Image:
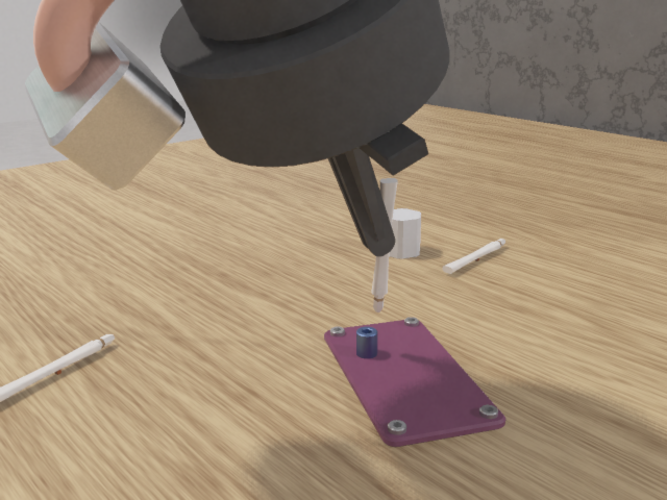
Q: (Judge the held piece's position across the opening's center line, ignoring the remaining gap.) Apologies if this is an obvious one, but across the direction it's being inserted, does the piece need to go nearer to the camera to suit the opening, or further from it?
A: nearer

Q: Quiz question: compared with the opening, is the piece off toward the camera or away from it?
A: Away from it

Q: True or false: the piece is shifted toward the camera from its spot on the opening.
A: False

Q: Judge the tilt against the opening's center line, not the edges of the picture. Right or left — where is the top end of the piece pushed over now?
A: It is pushed over to the right.

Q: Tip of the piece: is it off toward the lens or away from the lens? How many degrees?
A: Away from the lens, 13°

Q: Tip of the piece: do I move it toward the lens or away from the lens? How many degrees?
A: Toward the lens, 13°

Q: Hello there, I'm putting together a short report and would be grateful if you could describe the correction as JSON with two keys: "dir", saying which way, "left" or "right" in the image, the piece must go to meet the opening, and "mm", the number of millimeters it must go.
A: {"dir": "left", "mm": 4.3}

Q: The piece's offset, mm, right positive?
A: 4.3 mm

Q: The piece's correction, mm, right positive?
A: -4.3 mm
